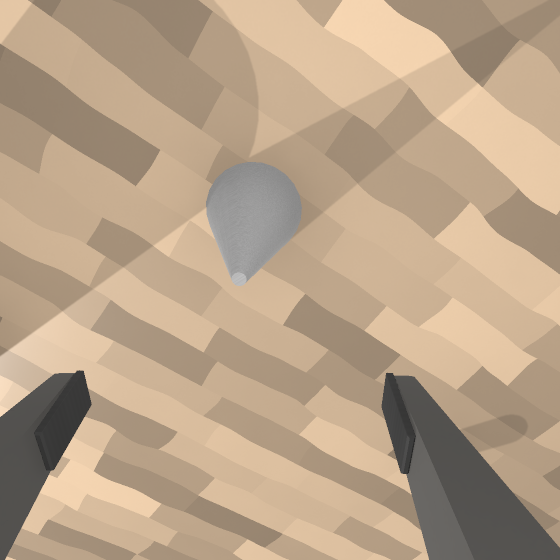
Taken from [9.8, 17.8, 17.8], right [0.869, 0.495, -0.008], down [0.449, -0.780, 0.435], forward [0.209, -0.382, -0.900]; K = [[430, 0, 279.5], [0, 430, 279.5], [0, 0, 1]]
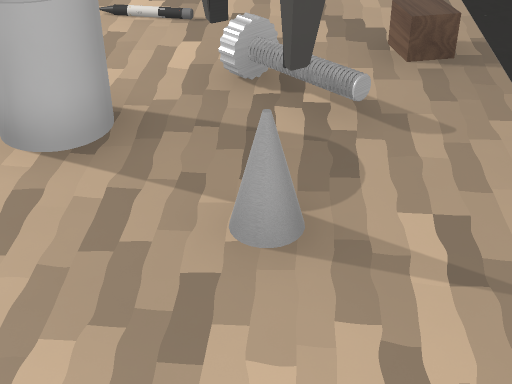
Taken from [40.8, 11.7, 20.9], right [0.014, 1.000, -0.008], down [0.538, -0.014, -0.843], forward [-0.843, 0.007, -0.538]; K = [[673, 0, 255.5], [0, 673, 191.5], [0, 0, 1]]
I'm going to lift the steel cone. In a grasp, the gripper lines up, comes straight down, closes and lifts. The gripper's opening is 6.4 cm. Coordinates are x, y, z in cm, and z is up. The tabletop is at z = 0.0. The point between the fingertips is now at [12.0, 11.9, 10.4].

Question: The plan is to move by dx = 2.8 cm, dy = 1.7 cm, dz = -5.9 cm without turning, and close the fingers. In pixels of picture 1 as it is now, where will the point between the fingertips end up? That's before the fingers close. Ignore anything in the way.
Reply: [348, 270]

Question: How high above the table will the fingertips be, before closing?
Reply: 4.5 cm

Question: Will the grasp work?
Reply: No

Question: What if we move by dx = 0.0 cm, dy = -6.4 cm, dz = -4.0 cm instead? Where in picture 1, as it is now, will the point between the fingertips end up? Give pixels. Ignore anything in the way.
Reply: [164, 438]

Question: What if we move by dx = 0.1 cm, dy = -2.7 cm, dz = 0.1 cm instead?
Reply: [185, 469]
